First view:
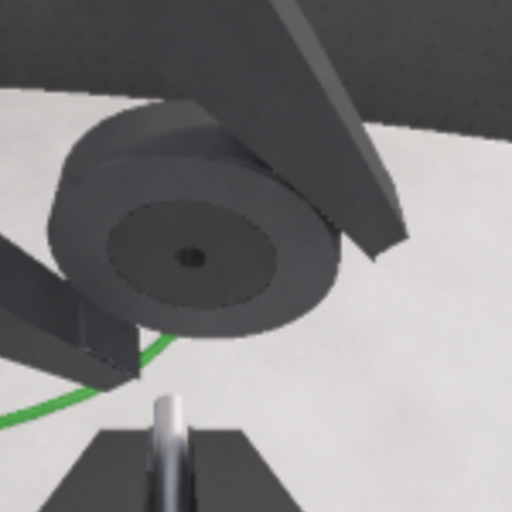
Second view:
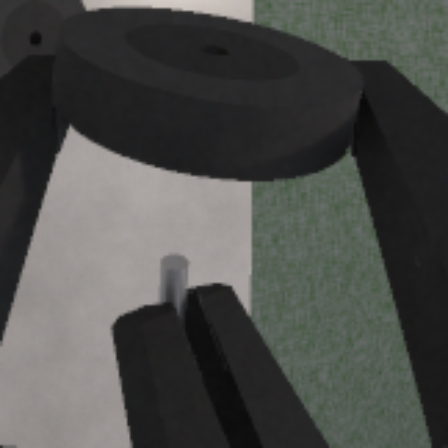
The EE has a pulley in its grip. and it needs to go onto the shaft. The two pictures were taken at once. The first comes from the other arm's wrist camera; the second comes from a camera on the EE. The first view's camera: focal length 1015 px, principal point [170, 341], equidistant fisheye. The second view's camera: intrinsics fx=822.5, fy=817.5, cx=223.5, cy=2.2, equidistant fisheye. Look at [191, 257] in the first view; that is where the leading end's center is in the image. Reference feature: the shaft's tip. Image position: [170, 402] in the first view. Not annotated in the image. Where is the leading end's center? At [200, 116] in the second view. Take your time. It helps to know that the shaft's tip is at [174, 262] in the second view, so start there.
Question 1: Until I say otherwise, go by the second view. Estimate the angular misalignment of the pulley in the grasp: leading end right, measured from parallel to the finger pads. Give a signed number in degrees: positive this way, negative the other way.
-9
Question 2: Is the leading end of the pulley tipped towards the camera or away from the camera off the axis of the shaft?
towards
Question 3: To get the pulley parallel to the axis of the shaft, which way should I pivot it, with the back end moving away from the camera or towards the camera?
towards
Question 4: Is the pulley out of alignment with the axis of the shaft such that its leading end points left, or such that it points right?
left
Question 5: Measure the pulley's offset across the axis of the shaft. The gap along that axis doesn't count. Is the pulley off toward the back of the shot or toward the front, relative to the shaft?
Toward the back
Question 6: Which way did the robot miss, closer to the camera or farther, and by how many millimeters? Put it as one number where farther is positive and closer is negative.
+2.1 mm
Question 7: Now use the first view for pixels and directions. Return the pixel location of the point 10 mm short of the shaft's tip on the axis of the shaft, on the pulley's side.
[170, 347]
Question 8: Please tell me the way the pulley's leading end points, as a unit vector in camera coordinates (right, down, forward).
[-0.13, 0.82, -0.55]
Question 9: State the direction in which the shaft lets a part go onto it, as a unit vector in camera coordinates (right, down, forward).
[0.00, 0.82, -0.57]
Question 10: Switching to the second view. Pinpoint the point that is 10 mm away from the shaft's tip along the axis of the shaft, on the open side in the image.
[177, 214]
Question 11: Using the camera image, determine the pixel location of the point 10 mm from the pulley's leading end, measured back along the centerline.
[211, 58]
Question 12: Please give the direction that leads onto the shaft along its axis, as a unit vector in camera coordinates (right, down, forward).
[-0.07, 0.96, 0.28]
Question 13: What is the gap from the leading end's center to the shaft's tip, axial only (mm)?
27.9 mm
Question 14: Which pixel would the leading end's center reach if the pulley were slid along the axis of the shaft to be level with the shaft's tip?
[190, 256]
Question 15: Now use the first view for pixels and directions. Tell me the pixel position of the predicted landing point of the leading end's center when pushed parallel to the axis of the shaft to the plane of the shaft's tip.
[193, 402]
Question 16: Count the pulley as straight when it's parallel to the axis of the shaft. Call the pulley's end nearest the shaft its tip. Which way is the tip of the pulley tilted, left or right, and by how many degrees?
Left, 7 degrees
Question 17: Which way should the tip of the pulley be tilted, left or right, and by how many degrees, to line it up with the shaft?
Right, 7 degrees
